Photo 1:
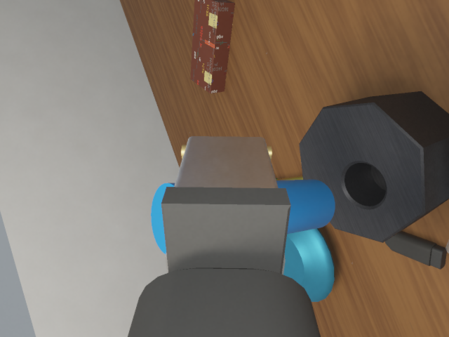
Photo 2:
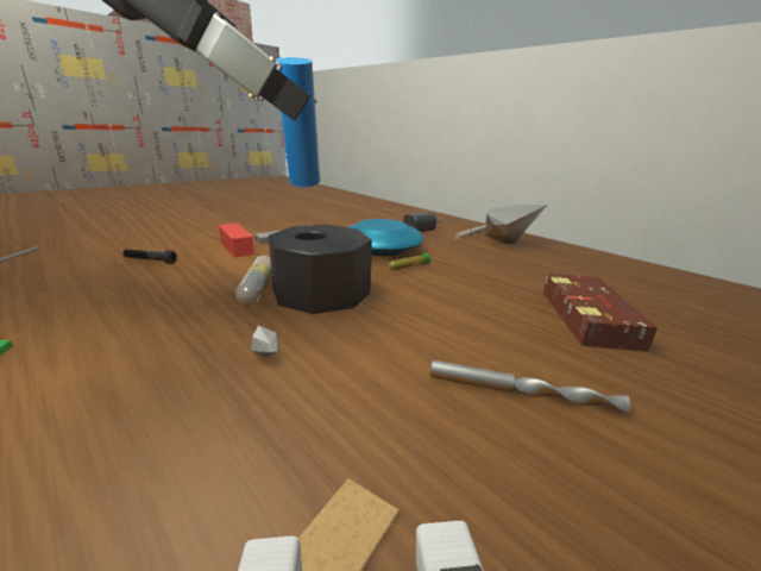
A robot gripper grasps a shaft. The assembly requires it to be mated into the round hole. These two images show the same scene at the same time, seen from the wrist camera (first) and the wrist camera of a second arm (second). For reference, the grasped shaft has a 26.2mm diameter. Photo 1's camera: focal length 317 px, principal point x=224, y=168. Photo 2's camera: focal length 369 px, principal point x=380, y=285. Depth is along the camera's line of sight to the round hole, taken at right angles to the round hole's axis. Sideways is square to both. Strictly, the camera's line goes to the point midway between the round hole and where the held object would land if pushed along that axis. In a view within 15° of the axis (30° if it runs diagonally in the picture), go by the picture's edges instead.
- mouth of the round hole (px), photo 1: x=362, y=185
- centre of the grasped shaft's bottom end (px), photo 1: x=313, y=203
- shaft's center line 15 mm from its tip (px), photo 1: x=295, y=205
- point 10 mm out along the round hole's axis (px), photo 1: x=352, y=189
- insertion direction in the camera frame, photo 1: [0.82, -0.25, 0.51]
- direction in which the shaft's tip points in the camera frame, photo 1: [0.78, 0.01, 0.63]
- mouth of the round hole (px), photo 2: x=310, y=235
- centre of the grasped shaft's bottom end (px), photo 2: x=304, y=180
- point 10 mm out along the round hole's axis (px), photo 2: x=309, y=224
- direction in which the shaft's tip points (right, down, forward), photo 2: [-0.04, 0.77, 0.64]
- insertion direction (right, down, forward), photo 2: [-0.04, 0.92, 0.40]
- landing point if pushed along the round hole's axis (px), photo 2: x=307, y=236
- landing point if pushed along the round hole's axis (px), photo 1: x=367, y=179
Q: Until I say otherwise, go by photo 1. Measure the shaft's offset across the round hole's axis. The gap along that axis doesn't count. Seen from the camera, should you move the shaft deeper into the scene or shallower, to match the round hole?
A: Deeper
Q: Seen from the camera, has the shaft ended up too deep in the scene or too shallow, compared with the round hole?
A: Too shallow
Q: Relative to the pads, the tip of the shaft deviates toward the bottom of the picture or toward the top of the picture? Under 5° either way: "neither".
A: down
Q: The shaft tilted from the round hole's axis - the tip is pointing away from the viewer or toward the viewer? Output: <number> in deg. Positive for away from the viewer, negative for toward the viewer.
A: 13
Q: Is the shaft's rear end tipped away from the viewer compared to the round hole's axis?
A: no
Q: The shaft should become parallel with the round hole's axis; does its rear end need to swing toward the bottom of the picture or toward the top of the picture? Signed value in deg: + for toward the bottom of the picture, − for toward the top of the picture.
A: 10
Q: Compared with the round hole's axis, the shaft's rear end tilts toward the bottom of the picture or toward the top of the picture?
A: up
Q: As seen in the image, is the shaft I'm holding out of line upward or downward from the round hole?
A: upward
